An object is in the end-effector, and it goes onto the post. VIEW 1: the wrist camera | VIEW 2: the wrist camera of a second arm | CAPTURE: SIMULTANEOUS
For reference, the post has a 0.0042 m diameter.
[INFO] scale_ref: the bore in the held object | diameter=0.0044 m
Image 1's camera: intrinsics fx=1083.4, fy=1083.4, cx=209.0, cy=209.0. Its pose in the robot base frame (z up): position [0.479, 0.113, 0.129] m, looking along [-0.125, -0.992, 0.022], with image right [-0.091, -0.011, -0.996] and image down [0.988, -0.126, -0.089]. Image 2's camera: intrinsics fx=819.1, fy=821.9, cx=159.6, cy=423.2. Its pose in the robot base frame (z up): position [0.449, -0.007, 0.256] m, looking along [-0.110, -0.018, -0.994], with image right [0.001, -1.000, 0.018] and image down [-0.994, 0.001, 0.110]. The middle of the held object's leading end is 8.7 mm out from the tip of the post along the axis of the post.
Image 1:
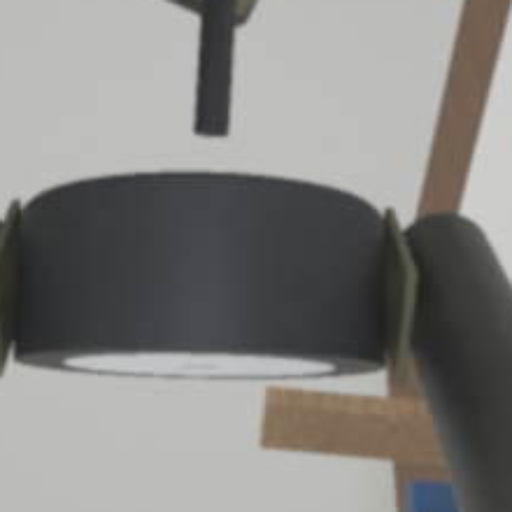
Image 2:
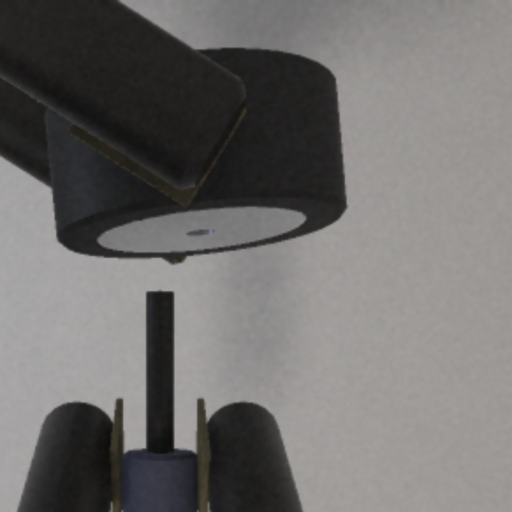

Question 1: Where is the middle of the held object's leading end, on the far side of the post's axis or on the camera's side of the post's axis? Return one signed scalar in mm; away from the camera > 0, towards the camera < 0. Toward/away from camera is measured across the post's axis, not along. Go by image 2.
0
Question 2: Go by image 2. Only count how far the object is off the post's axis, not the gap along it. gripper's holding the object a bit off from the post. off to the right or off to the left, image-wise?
to the right
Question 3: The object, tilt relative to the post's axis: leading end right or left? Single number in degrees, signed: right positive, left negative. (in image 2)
6
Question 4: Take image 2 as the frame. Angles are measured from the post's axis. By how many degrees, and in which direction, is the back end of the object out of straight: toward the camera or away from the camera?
2°, away from the camera
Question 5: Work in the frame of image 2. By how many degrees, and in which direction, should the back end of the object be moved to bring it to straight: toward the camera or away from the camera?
2°, toward the camera
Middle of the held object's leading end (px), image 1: [202, 214]
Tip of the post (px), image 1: [211, 133]
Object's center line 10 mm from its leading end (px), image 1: [200, 298]
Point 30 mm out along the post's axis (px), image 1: [195, 398]
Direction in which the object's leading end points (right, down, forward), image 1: [0.02, -0.98, 0.22]
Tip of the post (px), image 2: [160, 292]
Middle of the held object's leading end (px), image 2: [201, 232]
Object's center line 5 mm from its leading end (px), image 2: [197, 198]
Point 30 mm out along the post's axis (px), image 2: [160, 84]
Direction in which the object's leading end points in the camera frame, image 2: [0.10, 0.99, 0.04]
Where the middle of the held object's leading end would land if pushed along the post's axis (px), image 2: [200, 291]
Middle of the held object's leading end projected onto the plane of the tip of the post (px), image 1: [207, 143]
